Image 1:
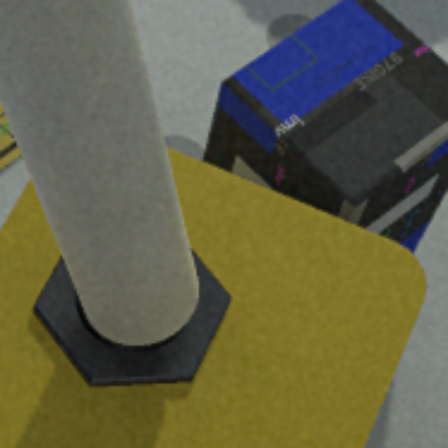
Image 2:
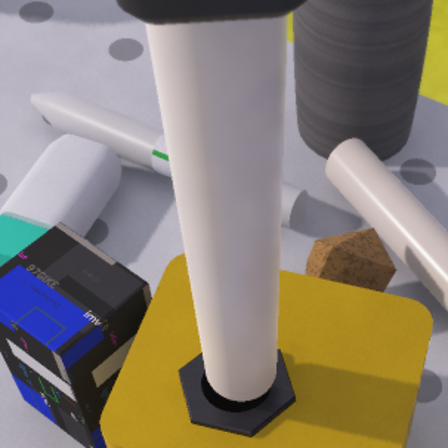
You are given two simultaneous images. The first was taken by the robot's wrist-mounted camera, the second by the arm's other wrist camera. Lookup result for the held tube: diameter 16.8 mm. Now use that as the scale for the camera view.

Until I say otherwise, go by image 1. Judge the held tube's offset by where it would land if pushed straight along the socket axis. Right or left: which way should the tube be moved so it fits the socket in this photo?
left
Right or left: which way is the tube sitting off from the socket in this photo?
right
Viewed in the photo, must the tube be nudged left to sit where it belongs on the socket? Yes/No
Yes
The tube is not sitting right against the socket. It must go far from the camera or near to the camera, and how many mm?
Far from the camera, by 1.3 mm.
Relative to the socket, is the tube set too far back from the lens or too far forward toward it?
Too far forward toward the lens, 1.3 mm.
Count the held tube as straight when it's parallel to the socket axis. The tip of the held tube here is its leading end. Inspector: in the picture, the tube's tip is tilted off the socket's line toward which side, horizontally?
Right
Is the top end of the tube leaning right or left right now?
Left
